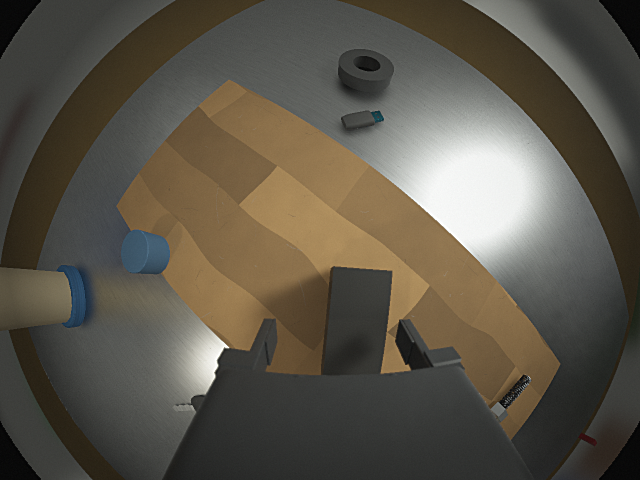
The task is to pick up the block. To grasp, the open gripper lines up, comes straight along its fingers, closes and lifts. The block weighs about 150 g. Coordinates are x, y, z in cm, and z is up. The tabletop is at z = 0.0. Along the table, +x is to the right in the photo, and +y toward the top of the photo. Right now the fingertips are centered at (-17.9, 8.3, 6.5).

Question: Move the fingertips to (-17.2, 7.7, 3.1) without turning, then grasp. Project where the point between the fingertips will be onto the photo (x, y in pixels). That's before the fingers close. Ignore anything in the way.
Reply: (344, 328)

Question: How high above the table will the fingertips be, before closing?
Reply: 3.1 cm

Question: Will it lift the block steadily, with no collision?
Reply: Yes

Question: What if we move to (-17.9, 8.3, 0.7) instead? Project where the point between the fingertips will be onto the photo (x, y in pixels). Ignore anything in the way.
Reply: (332, 314)
